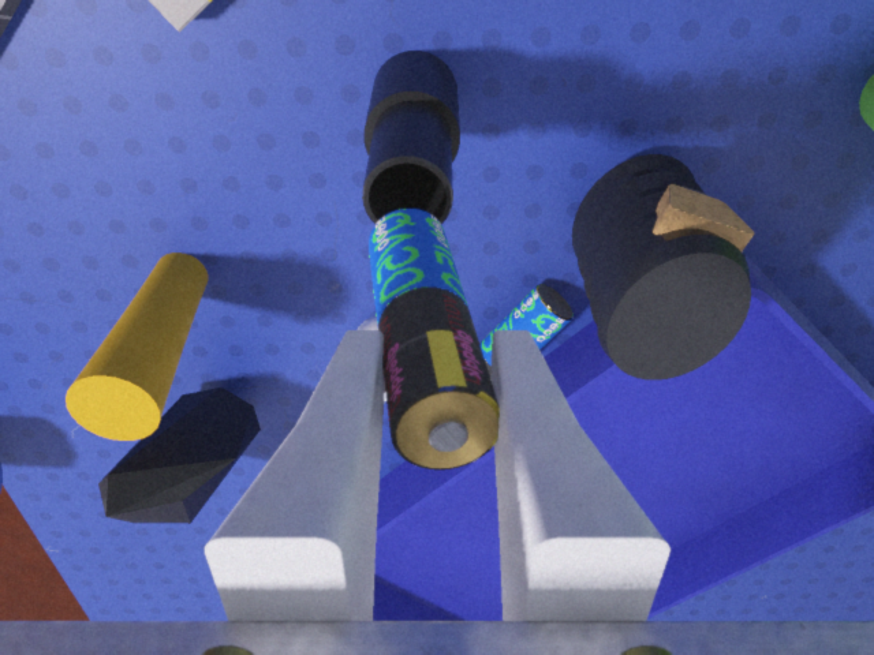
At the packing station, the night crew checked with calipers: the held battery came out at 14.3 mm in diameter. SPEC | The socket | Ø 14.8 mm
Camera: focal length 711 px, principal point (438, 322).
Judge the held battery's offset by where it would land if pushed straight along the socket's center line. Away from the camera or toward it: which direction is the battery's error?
Away from the camera.
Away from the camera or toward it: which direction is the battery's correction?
Toward the camera.
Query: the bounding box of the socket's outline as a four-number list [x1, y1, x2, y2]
[368, 163, 446, 233]
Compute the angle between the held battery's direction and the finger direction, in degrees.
8
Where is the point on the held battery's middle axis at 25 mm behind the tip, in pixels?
(423, 320)
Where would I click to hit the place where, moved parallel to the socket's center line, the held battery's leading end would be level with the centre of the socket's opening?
(409, 220)
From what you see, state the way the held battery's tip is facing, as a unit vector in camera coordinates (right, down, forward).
[-0.14, -0.56, 0.81]
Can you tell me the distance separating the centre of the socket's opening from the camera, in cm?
13.6 cm
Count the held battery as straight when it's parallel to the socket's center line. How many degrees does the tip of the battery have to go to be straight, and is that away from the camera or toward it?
4°, toward the camera
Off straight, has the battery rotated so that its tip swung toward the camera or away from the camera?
Away from the camera
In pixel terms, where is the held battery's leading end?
(407, 243)
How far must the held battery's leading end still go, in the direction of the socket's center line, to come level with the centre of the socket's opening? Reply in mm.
8 mm
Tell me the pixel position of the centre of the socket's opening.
(407, 199)
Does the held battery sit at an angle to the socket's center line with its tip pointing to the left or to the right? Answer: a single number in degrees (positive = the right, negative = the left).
-8
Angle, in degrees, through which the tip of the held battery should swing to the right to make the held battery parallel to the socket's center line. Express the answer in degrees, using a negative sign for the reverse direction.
+8
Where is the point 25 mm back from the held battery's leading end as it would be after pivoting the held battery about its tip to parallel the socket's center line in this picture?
(401, 328)
